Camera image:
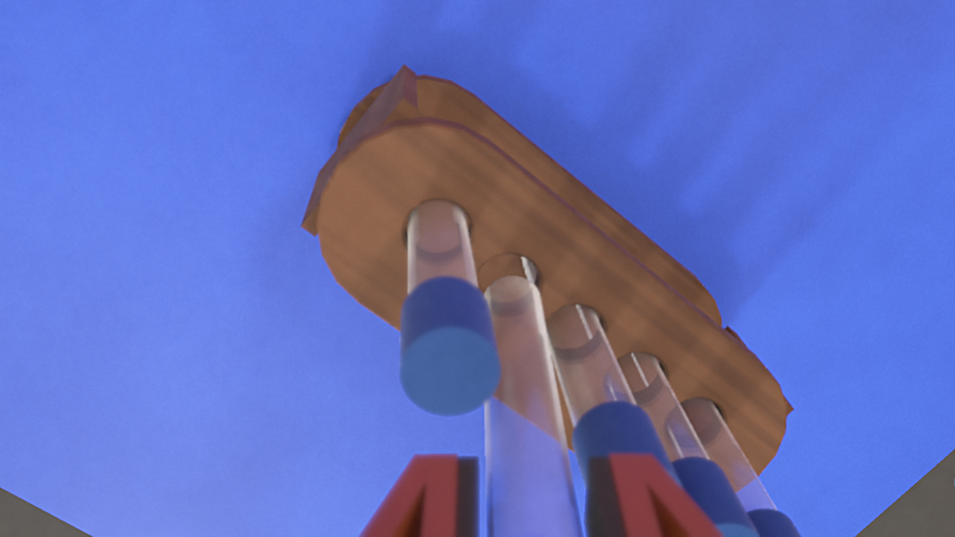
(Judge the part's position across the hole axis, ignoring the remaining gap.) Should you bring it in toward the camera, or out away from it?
In toward the camera
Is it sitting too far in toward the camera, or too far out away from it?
Too far out away from it
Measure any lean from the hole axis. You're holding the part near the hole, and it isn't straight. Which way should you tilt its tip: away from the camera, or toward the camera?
toward
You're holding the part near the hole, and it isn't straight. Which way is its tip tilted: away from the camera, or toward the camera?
away
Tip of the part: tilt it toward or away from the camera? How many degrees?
Toward, 2.4°
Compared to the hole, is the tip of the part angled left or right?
Right.
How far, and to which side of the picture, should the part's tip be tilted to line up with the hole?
3.5° to the left
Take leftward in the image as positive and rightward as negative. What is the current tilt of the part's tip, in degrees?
-3.5°
